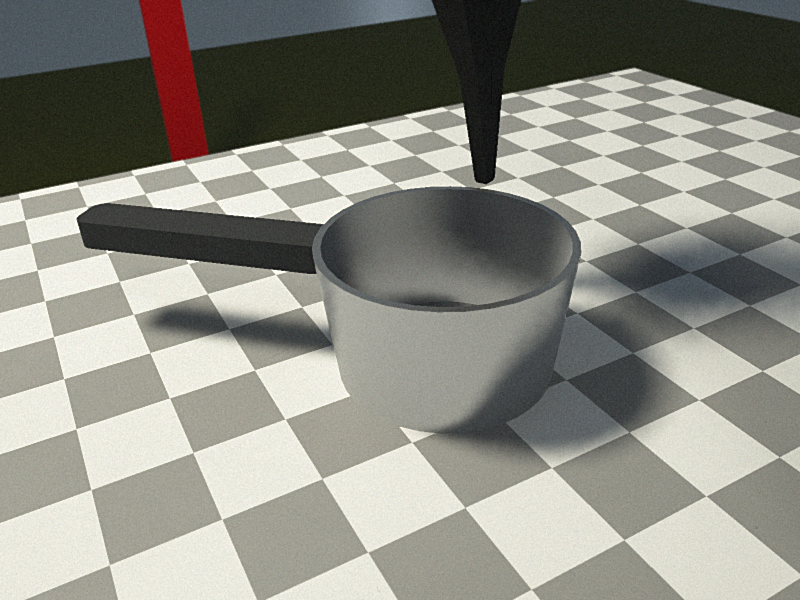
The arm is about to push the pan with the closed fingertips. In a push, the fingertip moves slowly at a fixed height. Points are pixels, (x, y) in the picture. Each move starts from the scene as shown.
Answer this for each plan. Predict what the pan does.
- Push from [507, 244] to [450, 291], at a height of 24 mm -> It slides along with almost no turn.
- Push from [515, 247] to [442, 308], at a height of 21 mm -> It slides along with almost no turn.
